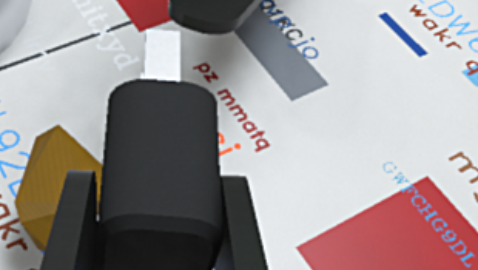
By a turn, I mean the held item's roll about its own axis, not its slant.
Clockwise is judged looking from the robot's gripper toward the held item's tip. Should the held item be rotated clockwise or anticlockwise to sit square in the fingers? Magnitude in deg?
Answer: 5 degrees anticlockwise
